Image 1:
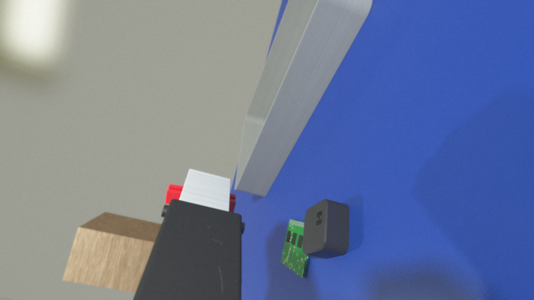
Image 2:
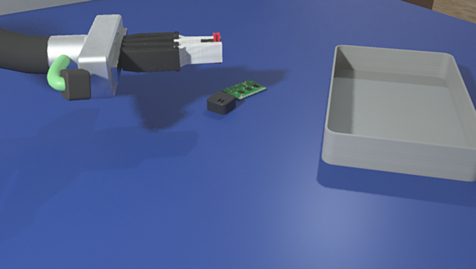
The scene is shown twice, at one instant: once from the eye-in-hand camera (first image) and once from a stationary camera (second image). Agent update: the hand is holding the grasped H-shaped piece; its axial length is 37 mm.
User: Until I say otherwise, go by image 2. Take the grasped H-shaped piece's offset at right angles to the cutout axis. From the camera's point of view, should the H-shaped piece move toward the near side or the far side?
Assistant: Toward the near side.

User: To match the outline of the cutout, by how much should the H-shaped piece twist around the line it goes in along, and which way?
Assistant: Clockwise, 37.7°.

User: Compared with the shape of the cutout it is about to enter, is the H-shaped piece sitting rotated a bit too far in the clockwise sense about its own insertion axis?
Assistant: No

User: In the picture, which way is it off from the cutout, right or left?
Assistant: left

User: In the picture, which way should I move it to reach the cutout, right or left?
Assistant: right

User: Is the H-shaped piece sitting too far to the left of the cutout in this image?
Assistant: Yes

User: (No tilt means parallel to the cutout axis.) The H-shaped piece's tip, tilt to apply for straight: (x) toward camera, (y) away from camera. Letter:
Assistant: y

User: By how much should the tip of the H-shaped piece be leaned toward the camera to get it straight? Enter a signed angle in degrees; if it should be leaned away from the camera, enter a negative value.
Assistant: -4.5°
